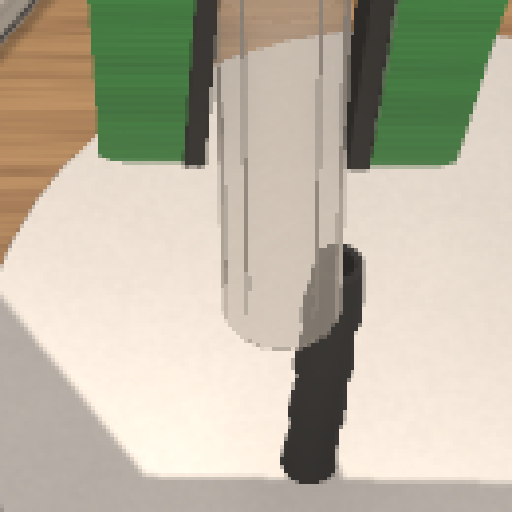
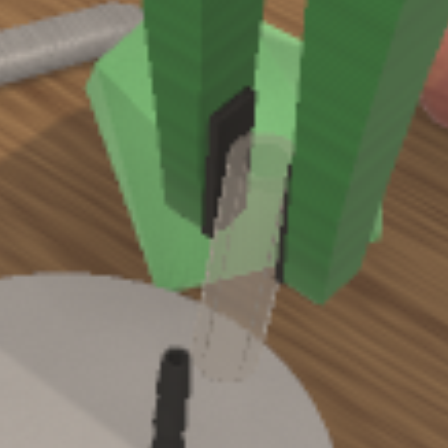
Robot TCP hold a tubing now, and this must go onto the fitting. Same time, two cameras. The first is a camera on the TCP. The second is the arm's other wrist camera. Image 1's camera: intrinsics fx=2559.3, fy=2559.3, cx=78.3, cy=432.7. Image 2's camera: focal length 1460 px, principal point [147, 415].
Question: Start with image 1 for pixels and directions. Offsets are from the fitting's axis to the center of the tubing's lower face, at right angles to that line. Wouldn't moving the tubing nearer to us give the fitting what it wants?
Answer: No

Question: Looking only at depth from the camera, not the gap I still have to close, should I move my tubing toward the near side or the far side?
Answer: Toward the far side.

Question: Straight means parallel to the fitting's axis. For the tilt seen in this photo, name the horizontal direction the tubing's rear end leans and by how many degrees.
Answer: Left, 4°

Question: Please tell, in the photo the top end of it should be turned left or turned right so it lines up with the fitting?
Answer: right

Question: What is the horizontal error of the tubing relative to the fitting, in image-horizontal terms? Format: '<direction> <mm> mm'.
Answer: left 3 mm

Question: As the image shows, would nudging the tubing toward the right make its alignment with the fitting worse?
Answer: No

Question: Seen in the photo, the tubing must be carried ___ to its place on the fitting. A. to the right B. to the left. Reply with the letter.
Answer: A
